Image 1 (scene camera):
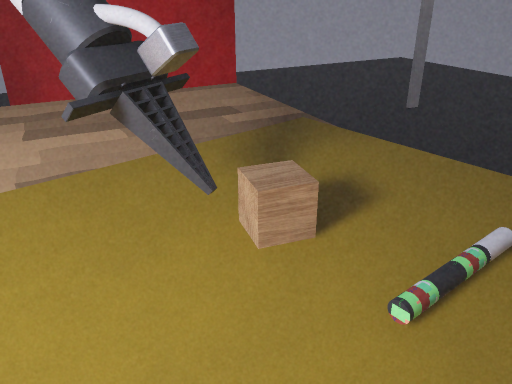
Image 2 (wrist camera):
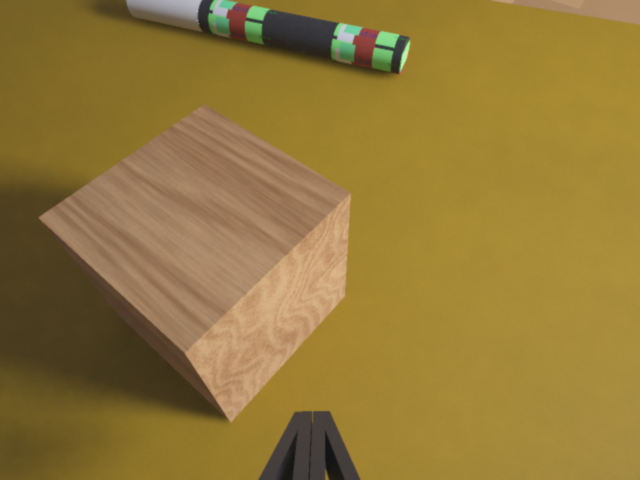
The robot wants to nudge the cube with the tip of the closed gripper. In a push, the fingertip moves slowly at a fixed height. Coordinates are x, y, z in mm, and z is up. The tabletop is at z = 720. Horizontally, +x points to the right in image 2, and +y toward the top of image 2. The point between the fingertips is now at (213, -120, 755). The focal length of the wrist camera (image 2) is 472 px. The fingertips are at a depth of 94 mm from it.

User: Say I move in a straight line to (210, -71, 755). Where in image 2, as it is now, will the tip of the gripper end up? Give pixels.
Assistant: (303, 228)

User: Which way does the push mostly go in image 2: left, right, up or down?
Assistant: up

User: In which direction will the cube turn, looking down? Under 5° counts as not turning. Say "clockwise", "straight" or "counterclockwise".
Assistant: counterclockwise
